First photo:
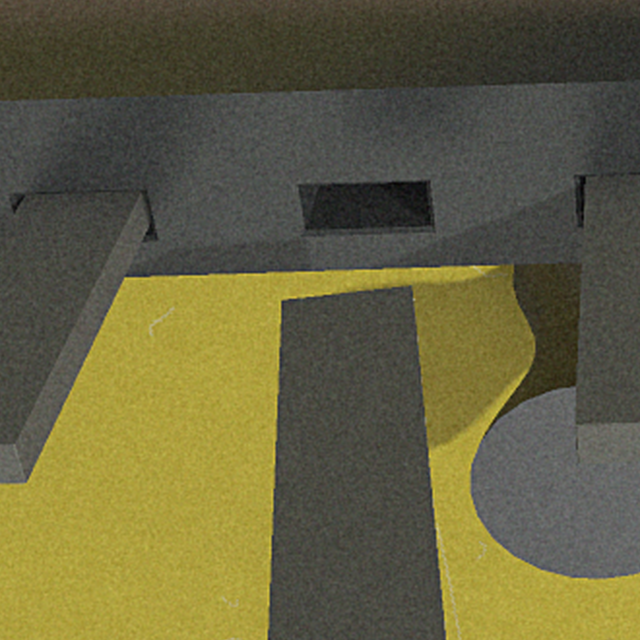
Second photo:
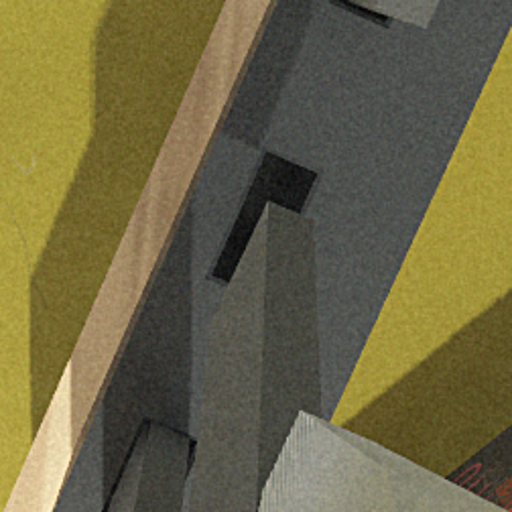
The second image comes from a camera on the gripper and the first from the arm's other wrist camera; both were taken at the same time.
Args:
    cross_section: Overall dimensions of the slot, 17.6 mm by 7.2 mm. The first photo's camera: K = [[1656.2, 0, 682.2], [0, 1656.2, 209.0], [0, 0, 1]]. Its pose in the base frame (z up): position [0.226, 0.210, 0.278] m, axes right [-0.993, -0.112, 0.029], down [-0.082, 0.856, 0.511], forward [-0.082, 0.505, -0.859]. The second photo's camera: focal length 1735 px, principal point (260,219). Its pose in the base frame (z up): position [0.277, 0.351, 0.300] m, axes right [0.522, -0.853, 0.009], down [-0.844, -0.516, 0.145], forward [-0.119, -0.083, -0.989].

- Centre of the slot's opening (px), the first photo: (364,208)
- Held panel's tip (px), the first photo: (349,310)
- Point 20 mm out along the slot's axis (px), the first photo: (343,288)
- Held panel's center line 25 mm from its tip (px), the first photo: (353,425)
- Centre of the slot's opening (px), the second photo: (264,225)
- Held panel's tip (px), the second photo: (261,270)
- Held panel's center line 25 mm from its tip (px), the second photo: (258,354)
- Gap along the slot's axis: 25.3 mm
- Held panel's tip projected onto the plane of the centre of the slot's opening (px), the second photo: (259,236)
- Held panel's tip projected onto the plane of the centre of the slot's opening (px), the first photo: (376,207)
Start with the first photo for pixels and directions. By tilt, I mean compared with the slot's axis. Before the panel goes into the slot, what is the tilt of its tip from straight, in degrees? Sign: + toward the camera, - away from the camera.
-5.4°
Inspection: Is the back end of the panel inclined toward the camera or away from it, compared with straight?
The back end is inclined 5.4° toward the camera.
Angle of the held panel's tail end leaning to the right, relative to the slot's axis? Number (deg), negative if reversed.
+8.0
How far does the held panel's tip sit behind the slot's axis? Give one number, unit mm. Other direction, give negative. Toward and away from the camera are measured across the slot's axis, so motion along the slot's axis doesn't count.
-0.6
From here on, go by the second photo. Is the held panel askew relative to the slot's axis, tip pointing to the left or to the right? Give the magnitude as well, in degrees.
1.4° right
